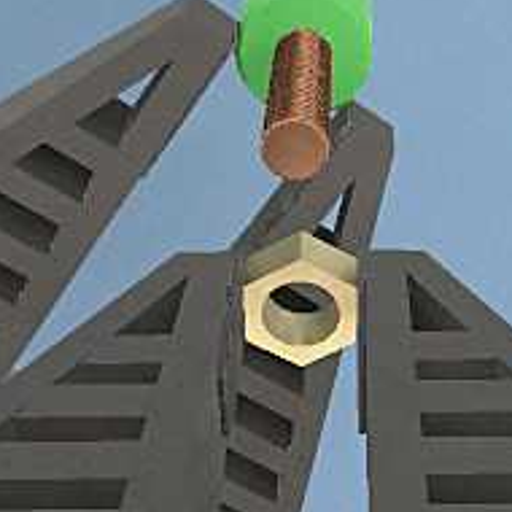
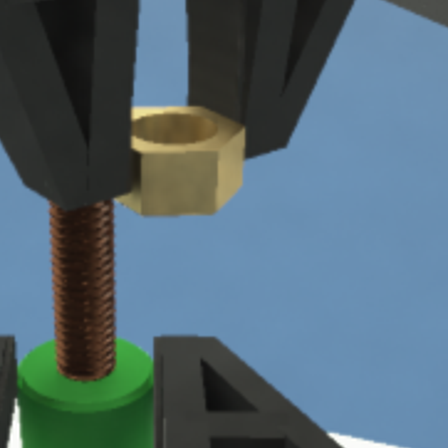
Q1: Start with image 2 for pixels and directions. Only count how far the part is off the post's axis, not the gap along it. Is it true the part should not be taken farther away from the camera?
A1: No
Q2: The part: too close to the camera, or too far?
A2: Too close
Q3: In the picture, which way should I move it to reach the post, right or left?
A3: left
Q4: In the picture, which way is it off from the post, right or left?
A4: right
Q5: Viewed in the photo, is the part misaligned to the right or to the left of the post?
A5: Right
